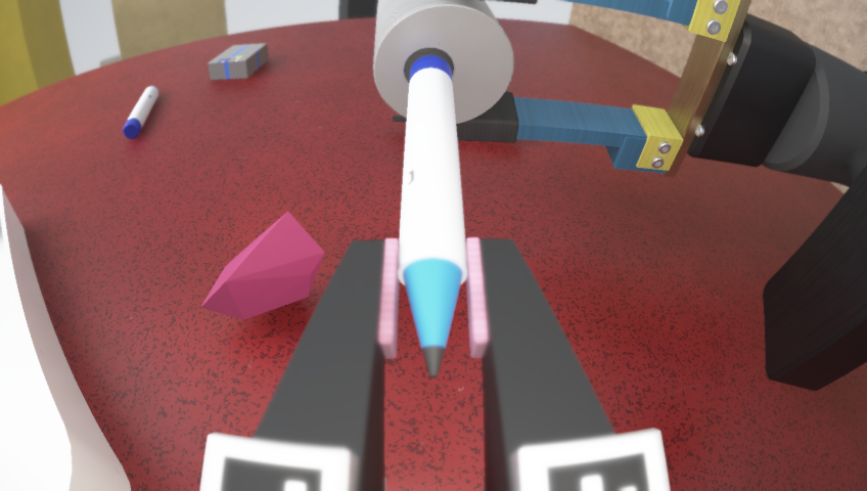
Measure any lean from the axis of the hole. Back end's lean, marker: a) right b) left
b
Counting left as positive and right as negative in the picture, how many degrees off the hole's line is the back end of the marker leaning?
5°
